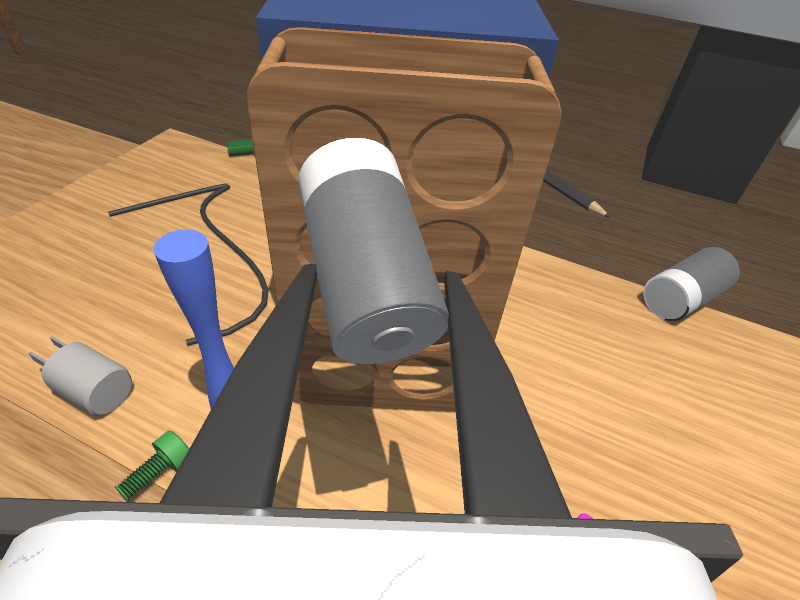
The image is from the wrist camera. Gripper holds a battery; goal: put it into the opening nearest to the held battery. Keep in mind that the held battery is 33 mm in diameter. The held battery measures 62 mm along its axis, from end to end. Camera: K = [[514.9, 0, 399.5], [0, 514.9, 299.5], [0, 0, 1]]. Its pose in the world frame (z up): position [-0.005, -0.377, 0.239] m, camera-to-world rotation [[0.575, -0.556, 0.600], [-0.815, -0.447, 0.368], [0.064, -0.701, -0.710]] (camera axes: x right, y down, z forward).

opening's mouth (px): (338, 157)
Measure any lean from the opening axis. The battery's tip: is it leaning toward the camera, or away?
toward
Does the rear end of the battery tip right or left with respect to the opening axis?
right
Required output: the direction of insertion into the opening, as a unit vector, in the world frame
[0.83, 0.56, 0.00]
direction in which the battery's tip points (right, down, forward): [-0.25, -0.83, 0.50]
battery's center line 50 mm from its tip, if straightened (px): (332, 280)
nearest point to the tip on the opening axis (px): (335, 176)
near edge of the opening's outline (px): (346, 112)
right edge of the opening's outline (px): (385, 167)
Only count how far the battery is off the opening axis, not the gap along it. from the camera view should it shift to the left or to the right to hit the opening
to the left
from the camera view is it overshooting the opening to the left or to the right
to the right
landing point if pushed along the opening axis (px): (351, 158)
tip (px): (348, 176)
